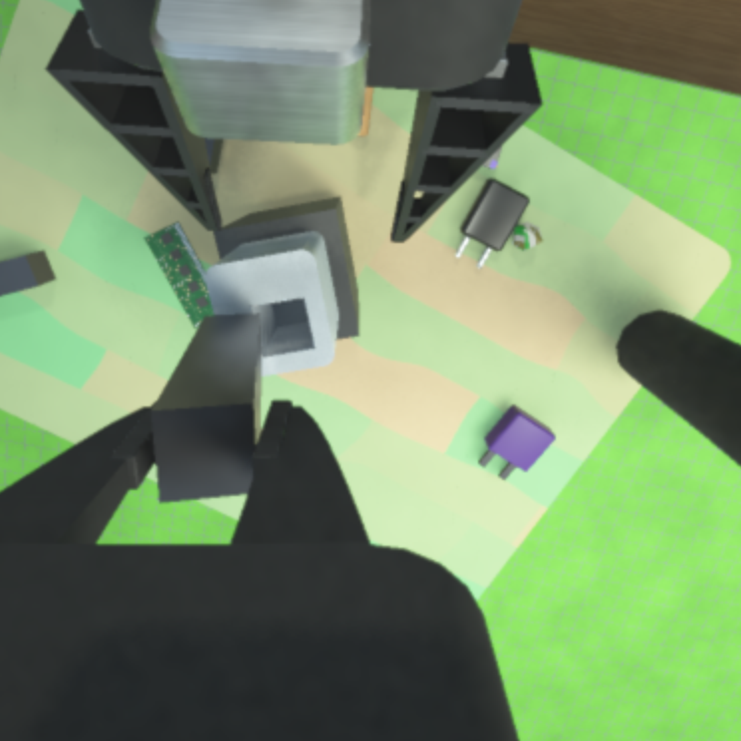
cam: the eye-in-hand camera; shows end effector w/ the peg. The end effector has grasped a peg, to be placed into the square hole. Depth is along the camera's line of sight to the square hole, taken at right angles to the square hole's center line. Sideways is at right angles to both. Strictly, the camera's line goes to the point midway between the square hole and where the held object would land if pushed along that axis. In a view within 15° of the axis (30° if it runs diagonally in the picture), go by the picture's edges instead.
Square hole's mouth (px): (282, 327)
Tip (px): (234, 340)
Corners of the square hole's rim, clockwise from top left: (250, 306), (303, 297), (314, 348), (262, 357)
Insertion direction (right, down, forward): [0.01, -0.26, 0.97]
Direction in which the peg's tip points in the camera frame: [-0.16, -0.17, 0.97]
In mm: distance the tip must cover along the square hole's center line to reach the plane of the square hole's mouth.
Hard to tell at this size: roughly 0 to 22 mm. A closer look would help.
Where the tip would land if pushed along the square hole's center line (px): (236, 337)
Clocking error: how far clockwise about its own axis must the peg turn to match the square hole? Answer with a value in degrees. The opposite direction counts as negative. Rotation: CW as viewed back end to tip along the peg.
-9.8
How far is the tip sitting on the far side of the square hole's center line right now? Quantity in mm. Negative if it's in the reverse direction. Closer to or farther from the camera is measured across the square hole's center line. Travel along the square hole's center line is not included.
+15
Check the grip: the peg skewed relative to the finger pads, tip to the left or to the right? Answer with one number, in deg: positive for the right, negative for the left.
-9.6
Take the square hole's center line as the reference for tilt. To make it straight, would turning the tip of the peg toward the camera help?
Yes
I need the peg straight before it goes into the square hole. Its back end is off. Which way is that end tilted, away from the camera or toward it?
Toward the camera.
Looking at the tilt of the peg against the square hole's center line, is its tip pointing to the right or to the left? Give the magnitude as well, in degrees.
Left, 5.9°
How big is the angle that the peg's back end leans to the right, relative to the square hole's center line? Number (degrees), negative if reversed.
+5.9
